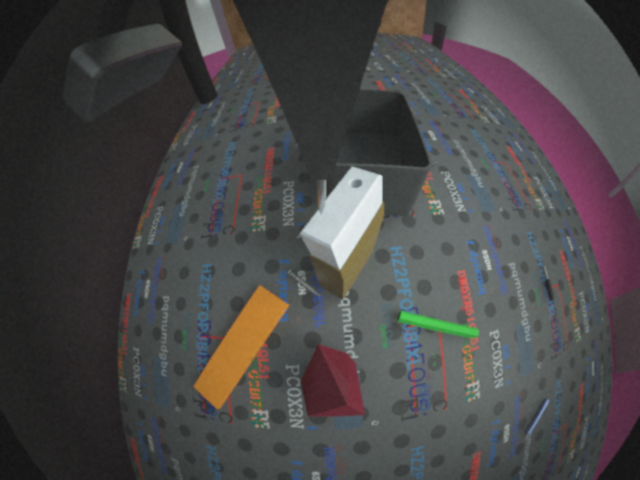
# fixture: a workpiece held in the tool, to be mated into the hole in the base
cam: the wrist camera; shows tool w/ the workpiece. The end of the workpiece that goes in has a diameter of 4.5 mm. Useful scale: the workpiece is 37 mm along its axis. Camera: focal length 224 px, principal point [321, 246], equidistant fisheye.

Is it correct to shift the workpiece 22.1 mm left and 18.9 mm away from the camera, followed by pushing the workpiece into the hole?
No. That move goes the wrong way. Tilt the workpiece's rear end 13.0 degrees left and 6.6 degrees towards the camera, pivoting on its leading end. Move the workpiece 22.1 mm right and 18.9 mm away from the camera. Then push it straight in.
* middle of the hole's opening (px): [355, 183]
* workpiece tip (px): [321, 214]
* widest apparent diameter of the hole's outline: 12 px
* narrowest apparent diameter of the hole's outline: 9 px
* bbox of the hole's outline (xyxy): [349, 178, 361, 187]
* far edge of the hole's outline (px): [354, 179]
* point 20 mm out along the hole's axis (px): [351, 156]
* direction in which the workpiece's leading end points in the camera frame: [0.00, 0.60, 0.80]
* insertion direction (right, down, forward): [0.21, 0.48, 0.85]
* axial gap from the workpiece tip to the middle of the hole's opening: 2.4 mm
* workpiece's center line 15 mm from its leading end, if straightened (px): [314, 195]
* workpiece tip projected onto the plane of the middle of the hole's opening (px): [322, 217]
